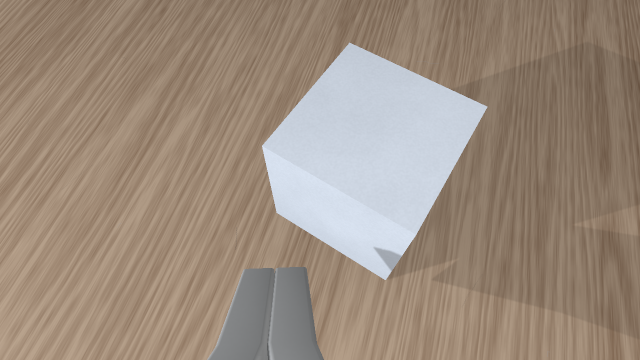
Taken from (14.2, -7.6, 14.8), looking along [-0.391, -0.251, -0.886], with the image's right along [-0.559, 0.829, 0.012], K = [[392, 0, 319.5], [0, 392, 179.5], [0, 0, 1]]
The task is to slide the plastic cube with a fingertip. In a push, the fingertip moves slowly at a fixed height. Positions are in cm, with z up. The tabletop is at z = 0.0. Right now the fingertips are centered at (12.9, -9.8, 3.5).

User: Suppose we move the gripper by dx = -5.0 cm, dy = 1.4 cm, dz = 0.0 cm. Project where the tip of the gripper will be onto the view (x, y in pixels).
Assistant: (404, 187)

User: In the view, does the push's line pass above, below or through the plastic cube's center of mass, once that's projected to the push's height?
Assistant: Below it

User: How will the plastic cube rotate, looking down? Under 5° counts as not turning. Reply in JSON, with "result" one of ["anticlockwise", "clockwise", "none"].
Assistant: {"result": "anticlockwise"}

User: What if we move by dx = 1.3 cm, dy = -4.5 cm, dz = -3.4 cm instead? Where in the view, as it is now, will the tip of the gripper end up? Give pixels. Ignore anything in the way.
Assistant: (168, 274)

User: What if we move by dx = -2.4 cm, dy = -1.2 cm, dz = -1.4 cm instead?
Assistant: (293, 223)
